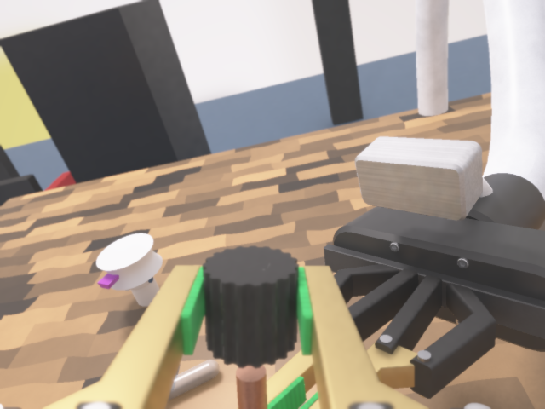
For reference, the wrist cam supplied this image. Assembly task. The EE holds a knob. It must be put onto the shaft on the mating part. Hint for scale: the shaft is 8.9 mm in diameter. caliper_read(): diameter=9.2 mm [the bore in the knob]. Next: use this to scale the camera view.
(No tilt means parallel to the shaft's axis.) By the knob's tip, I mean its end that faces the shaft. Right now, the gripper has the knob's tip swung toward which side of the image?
Left
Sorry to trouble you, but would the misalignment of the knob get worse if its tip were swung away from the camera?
Yes
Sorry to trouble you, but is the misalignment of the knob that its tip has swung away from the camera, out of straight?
Yes
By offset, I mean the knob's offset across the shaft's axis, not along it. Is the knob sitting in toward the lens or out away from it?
in
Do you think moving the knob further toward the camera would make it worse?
Yes
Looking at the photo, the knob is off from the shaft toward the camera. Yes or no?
Yes
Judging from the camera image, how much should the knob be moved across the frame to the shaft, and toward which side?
0.7 mm toward the left
